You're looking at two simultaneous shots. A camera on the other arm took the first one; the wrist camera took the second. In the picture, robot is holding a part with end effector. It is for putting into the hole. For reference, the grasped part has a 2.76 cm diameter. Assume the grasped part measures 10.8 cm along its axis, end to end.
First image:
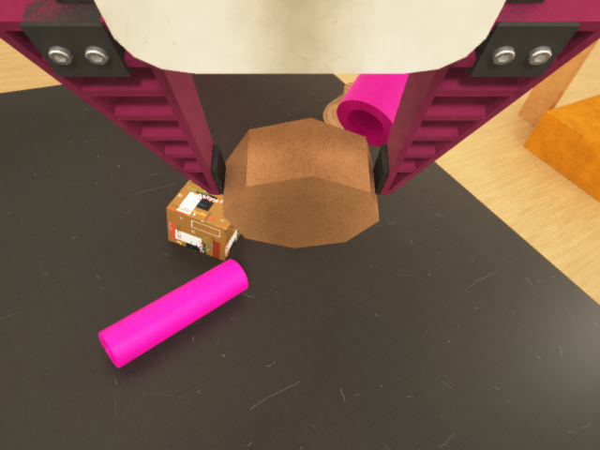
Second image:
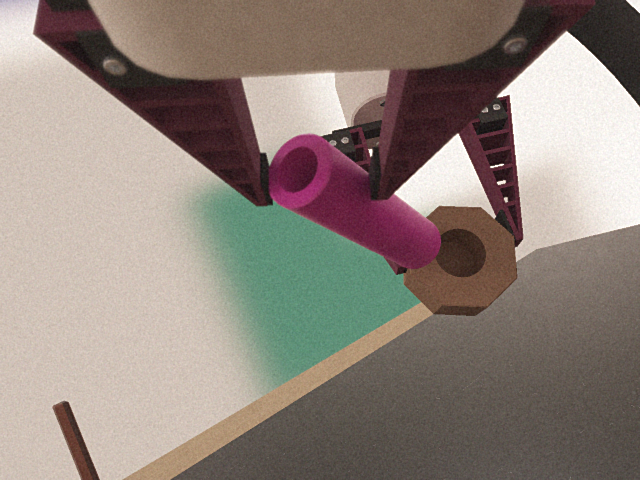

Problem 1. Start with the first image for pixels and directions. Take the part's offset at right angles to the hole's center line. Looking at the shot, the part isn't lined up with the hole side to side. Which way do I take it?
Left

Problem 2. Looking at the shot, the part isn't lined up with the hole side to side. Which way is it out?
Right

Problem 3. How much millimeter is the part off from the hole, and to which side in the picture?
26.5 mm to the right

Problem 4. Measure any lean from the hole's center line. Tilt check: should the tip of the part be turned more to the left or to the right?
right

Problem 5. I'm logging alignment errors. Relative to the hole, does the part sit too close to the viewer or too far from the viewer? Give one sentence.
It sits too close to the viewer.

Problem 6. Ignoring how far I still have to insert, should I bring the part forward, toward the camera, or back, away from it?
I should bring it back.
